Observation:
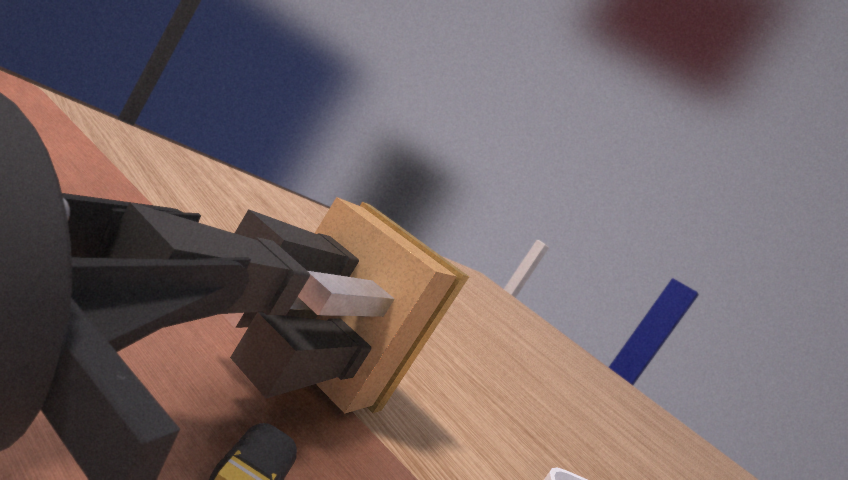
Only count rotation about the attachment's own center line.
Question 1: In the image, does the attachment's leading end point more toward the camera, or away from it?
Away
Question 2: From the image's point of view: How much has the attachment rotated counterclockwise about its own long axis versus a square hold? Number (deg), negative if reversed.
0
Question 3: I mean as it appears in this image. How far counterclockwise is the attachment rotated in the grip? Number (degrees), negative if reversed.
0
